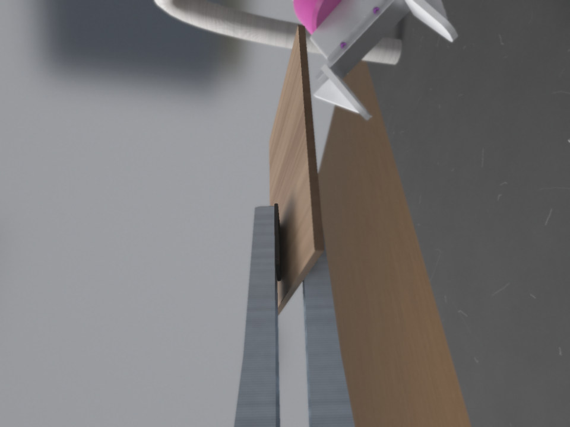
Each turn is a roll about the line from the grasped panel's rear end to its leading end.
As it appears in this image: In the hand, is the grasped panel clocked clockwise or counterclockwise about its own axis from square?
clockwise
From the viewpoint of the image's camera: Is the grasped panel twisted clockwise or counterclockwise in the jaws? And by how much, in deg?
13 deg clockwise
